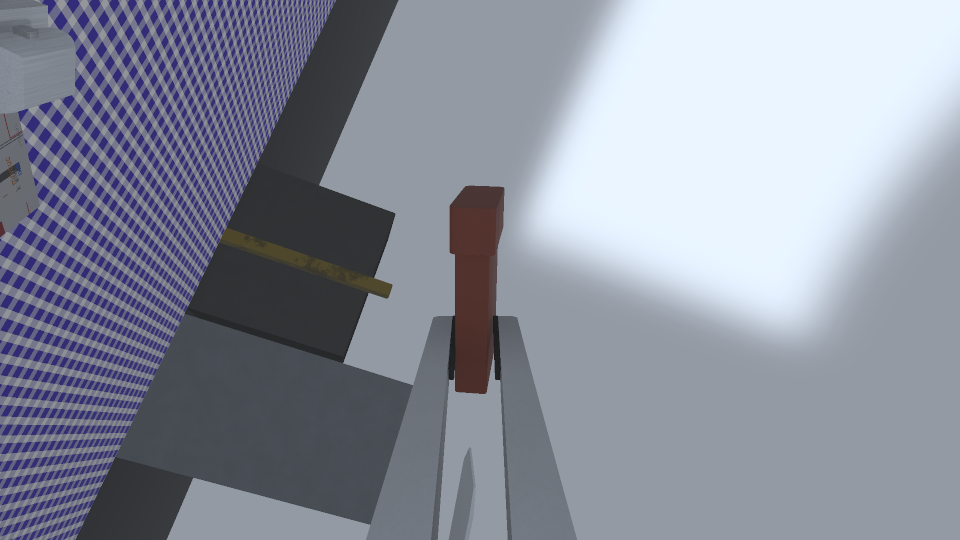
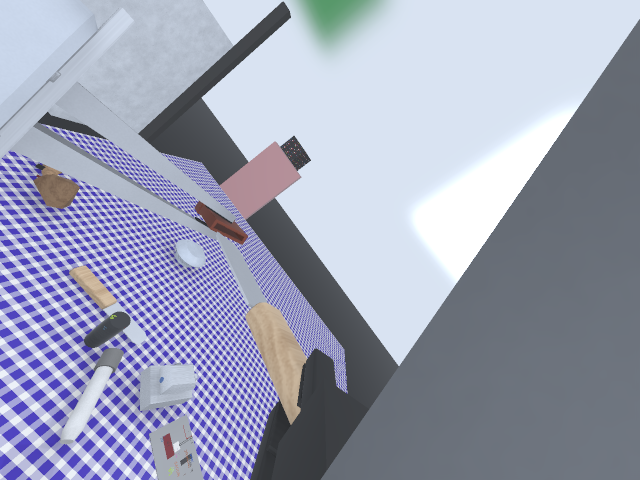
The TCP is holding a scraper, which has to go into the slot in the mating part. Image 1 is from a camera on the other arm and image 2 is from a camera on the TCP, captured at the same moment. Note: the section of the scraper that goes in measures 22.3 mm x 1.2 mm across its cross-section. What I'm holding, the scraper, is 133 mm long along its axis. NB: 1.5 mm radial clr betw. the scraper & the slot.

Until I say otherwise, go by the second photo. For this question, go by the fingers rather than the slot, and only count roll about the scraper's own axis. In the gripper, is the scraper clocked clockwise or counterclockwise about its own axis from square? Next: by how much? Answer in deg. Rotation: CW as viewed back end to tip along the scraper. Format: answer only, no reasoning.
Clockwise, 12°
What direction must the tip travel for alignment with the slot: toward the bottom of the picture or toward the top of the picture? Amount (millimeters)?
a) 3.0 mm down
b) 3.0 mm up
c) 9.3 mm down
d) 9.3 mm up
c
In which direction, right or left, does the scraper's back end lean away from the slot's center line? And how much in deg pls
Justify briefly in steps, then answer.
Tip at (225, 238)
50 mm back along its center line: (250, 288)
If it were straight, that would be at (252, 275)
The difference has a component of 3.6 px left
At about 1.94 px/mm, that's 3.6 / 1.94 = 1.9 mm
Its back end leans asin(1.9 / 50) = 2° that way, so its tip points right
=> Left, 2°
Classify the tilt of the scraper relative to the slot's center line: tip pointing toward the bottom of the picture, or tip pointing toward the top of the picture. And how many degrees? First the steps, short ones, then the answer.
Tip at (225, 238)
50 mm back along its center line: (250, 288)
If it were straight, that would be at (252, 275)
The difference has a component of 13.0 px toward the bottom of the picture
At about 1.53 px/mm, that's 13.0 / 1.53 = 8.5 mm
Its back end leans asin(8.5 / 50) = 10° that way, so its tip points toward the top of the picture
=> Up, 10°
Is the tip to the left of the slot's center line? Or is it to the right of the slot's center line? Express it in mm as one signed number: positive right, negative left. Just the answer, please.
-8.9
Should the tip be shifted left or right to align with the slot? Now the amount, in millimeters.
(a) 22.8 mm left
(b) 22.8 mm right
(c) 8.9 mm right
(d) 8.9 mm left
c
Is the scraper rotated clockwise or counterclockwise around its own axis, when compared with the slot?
Clockwise
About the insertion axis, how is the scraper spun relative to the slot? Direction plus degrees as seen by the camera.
CW 12°
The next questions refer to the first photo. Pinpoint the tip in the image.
(472, 466)
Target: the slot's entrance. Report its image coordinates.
(476, 367)
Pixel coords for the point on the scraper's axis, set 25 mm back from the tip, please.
(460, 524)
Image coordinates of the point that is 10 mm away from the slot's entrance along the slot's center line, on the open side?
(475, 396)
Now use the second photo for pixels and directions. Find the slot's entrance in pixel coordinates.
(230, 232)
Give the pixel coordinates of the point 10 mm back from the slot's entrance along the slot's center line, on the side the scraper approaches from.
(233, 237)
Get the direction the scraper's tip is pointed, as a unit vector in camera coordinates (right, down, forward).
[-0.53, -0.54, 0.65]
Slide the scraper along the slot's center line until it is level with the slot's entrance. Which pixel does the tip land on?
(216, 224)
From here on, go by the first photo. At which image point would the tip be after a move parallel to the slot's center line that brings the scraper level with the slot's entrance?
(473, 389)
